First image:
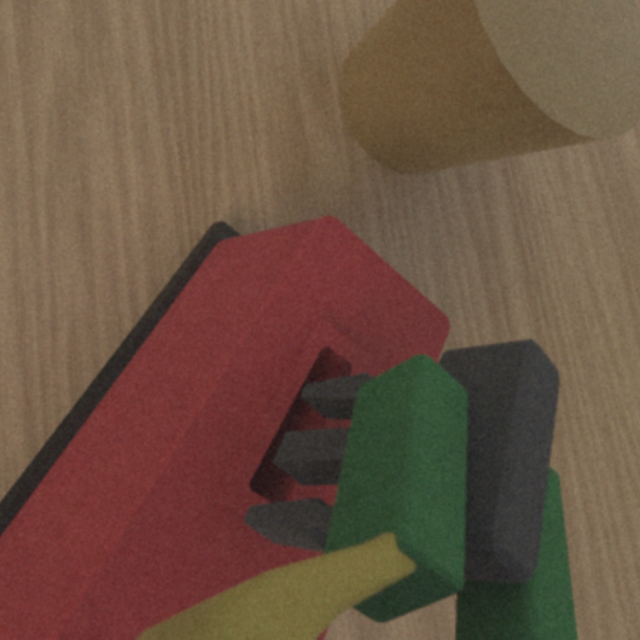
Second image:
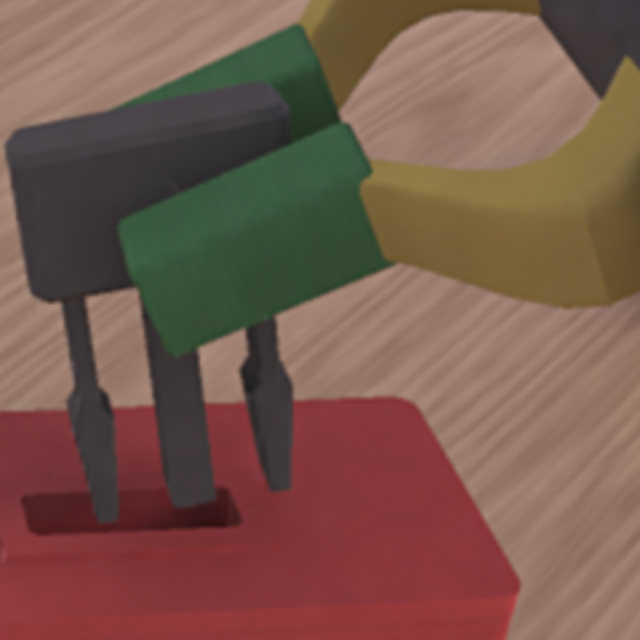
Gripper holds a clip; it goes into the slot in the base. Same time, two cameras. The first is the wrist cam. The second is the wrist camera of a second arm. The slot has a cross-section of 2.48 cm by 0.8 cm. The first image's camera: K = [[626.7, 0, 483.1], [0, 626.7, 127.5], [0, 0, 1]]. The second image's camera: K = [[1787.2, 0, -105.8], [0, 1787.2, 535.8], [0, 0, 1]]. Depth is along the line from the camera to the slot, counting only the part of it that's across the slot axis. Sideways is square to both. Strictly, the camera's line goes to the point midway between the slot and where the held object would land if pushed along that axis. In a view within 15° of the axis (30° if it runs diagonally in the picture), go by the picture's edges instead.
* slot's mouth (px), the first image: (305, 421)
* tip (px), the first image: (291, 458)
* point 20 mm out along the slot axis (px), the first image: (377, 431)
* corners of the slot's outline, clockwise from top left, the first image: (324, 343), (354, 365), (283, 508), (246, 488)
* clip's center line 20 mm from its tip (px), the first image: (389, 454)
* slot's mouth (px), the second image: (131, 510)
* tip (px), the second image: (189, 490)
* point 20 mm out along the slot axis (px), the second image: (148, 362)
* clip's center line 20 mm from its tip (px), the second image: (169, 332)
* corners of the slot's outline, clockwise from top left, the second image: (19, 494), (228, 485), (245, 526), (29, 536)
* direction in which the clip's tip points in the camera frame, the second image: [0.19, 0.84, 0.51]
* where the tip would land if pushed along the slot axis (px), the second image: (186, 513)
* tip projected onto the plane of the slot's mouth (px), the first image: (281, 456)

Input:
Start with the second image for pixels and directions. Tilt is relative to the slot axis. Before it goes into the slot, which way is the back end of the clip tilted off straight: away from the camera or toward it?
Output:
The back end is tilted 4° away from the camera.

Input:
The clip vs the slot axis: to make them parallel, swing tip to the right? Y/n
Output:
no

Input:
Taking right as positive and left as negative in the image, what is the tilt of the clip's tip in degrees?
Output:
13°

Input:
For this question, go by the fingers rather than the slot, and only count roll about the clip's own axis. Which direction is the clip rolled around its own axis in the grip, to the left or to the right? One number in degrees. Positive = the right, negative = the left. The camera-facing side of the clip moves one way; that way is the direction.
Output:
1

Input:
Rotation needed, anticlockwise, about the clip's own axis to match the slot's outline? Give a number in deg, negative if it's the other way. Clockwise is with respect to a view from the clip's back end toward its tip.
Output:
3
